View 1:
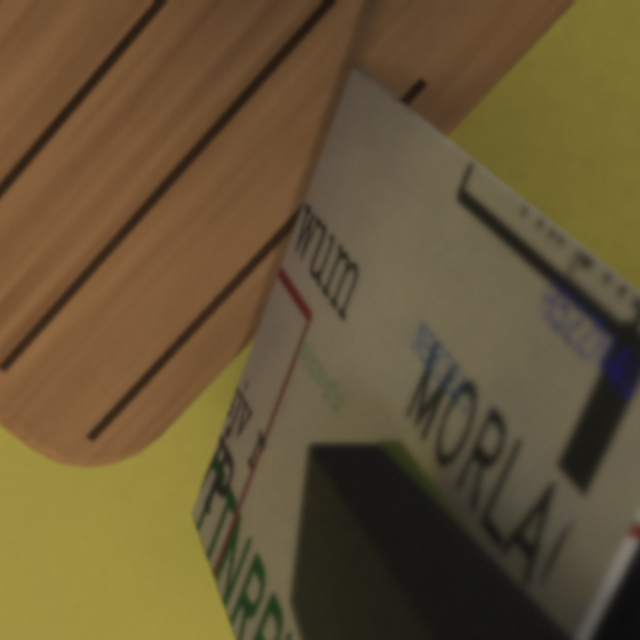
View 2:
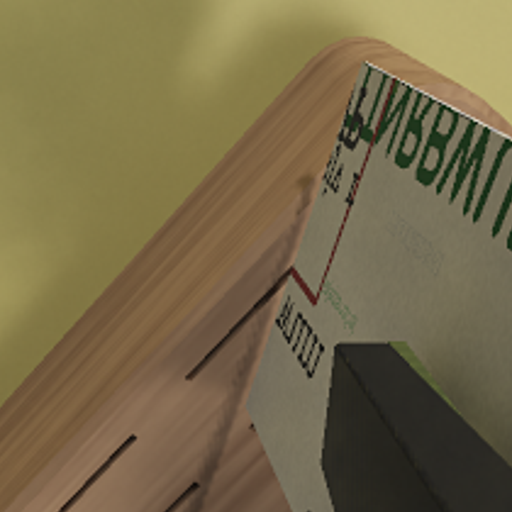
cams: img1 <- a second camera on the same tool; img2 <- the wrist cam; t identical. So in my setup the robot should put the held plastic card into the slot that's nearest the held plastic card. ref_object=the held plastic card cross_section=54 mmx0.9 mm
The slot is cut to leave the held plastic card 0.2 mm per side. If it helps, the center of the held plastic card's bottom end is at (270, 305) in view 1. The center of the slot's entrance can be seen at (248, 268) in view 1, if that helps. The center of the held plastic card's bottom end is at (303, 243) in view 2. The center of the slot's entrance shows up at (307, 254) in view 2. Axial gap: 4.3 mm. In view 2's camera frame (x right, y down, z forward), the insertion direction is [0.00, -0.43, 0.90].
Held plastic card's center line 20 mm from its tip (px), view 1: (309, 370)
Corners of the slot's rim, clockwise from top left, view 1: (413, 85), (420, 92), (99, 435), (91, 429)
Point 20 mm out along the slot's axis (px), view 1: (287, 323)
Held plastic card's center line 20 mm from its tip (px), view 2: (336, 285)
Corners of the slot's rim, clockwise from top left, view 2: (431, 119), (437, 124), (194, 377), (189, 373)
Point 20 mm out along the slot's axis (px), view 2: (338, 299)
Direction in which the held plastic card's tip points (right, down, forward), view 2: [-0.01, -0.40, 0.92]
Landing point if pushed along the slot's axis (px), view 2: (297, 235)
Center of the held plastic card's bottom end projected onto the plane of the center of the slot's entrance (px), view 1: (262, 294)
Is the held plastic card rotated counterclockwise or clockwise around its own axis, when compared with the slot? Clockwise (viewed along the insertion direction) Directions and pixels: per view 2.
Counterclockwise
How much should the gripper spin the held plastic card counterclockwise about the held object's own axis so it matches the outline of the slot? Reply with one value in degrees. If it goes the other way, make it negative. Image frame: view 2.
-26
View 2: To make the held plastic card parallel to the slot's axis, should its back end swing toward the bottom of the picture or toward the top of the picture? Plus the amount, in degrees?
2 degrees down
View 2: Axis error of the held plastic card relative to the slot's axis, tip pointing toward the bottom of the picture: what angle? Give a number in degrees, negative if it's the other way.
2
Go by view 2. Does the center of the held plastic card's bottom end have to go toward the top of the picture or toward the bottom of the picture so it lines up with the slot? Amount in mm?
3.1 mm down
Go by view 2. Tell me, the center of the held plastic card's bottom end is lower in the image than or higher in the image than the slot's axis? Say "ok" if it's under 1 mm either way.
Higher
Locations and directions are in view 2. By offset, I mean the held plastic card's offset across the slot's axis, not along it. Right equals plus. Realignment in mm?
1.9 mm
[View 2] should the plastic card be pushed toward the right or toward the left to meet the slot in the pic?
toward the right
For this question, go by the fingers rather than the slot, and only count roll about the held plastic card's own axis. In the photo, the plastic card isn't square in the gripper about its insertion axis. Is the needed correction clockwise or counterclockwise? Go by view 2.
Counterclockwise
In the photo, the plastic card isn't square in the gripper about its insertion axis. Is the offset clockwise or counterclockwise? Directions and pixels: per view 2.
Clockwise
